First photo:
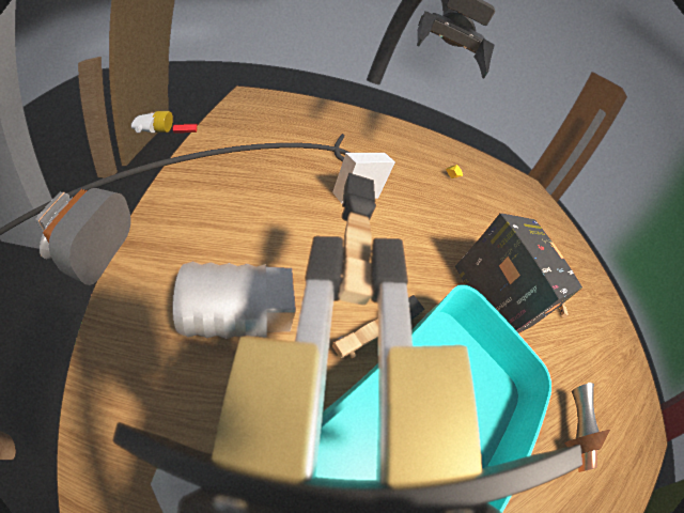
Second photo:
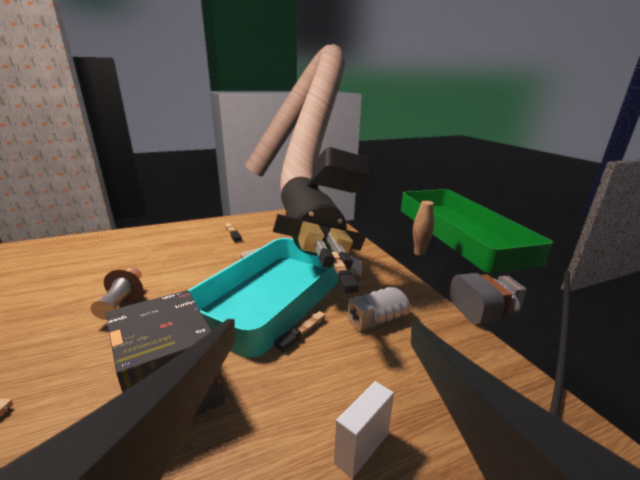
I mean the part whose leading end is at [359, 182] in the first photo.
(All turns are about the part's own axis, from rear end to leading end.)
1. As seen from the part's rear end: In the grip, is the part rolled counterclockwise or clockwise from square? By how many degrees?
Clockwise, 17 degrees

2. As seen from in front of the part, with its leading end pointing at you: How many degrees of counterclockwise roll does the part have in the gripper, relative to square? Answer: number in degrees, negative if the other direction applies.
17

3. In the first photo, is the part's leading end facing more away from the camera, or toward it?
Away

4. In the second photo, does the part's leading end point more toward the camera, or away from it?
Toward

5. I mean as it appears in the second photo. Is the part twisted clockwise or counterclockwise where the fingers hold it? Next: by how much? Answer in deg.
Counterclockwise, 17 degrees
